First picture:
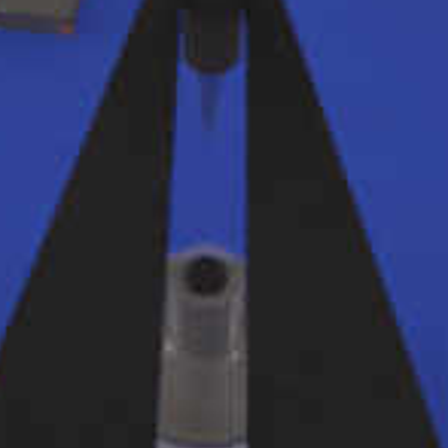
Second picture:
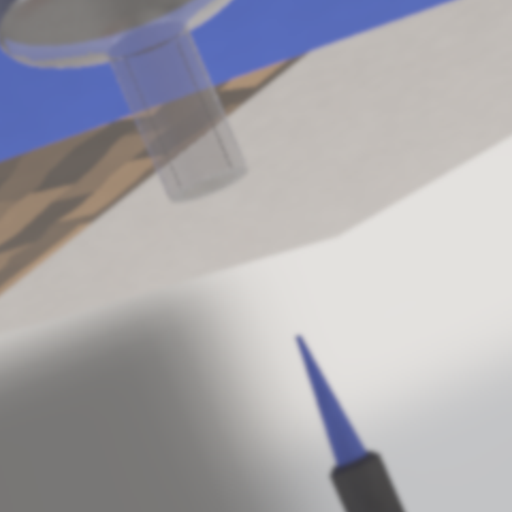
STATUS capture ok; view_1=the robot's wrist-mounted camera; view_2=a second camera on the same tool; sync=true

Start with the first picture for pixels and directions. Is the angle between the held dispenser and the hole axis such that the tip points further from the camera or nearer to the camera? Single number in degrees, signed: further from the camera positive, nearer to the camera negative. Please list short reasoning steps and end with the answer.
If it were straight, the held dispenser would be seen about 31° from end-on
It's seen about 35° from end-on
Its back end leans 35 - 31 = 4° further from the camera, so its tip points nearer to the camera
Answer: -4
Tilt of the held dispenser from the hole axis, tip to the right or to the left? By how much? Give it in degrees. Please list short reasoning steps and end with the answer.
Tip at (208, 136)
30 mm back along its center line: (212, 17)
If it were straight, that would be at (211, 26)
The difference has a component of 1.4 px to the right
At about 6.95 px/mm, that's 1.4 / 6.95 = 0.2 mm
Its back end leans asin(0.2 / 30) = 0° that way
Answer: 0°
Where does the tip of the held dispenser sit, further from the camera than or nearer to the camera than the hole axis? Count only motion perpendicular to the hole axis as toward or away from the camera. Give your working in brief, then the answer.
The first picture: tip at (208, 136), hole at (205, 275)
The second picture: tip at (297, 335), hole at (209, 185)
Let g be the gap along the axis, d the offset away from the first picture's camera, and s the offset to the right in the first picture
s ≈ -0.2 mm
In the first picture it looks 22.0 mm out along the axis: 0.43 g + 0.9 d = 22.0
In the second picture it looks 25.7 mm out along the axis: 0.98 g + 0.2 d + 0.05 s = 25.7
Solving: g = 23.5 mm, d = 13.2 mm
Answer: Further
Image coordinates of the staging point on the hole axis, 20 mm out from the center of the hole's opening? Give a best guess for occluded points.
(207, 220)
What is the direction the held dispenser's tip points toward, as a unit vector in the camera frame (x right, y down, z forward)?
[0.01, 0.67, 0.74]
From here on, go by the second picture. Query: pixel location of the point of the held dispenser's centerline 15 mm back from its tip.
(336, 423)
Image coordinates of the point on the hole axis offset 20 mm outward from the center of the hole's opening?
(265, 315)
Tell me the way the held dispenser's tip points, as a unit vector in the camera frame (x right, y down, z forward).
[-0.39, -0.92, -0.09]
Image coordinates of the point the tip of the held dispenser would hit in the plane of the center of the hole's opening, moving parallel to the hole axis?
(236, 193)
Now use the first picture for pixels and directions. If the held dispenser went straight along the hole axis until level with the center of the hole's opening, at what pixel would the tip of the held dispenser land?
(206, 206)
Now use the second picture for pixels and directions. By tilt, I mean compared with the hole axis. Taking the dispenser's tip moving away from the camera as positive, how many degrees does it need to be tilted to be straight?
3°
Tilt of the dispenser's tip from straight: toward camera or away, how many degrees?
Toward, 3°
